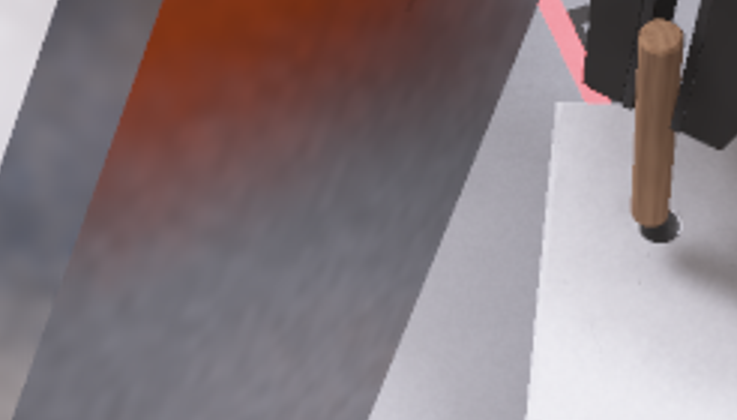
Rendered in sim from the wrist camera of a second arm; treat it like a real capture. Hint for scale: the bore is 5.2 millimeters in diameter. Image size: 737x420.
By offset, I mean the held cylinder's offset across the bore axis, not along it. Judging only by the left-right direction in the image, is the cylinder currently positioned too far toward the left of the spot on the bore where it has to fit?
Yes
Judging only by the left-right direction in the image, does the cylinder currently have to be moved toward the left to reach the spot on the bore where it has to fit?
No
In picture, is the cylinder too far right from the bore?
No
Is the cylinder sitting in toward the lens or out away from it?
in
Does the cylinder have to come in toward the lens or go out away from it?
out
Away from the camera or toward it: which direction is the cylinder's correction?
Away from the camera.
